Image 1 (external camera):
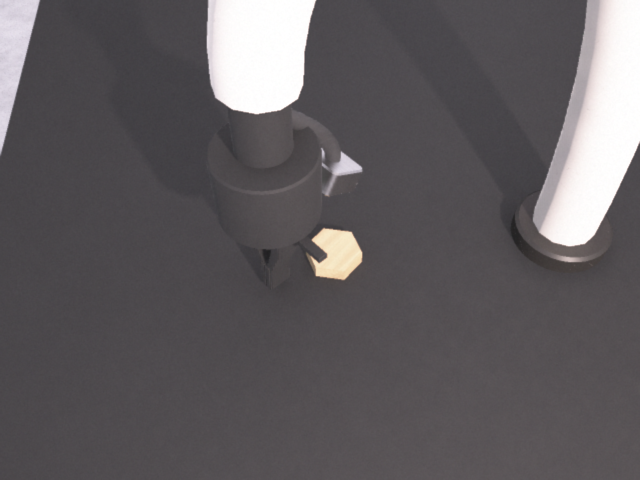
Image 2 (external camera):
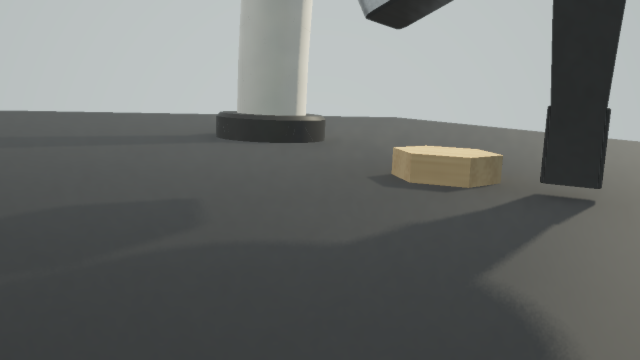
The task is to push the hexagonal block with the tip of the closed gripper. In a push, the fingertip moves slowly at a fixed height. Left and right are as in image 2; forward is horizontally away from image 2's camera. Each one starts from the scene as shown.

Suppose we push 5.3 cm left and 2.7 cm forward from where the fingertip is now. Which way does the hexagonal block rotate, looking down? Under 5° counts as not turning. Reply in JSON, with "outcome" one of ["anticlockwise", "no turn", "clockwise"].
{"outcome": "clockwise"}

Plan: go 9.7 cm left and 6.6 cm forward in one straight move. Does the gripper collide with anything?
Yes

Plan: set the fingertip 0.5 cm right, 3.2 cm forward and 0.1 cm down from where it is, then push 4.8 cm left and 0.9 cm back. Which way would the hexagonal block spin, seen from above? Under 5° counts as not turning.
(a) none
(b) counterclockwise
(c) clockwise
c

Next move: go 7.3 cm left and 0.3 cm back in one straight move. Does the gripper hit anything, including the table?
No

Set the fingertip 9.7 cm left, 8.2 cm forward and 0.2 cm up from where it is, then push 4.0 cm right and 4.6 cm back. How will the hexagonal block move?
It slides, and turns counterclockwise by about 35° (seen from above).

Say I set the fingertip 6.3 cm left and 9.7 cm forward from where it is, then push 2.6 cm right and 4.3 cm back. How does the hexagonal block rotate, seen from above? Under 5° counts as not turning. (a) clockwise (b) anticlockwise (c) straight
a

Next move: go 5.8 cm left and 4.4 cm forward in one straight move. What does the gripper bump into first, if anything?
The hexagonal block

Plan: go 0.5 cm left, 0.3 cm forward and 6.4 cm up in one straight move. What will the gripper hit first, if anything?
Nothing

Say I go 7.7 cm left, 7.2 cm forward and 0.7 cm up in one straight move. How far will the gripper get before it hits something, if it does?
About 2.4 cm

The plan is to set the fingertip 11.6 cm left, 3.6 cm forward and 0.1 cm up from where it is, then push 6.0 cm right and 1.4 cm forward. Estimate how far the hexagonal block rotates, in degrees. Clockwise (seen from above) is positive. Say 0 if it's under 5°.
30
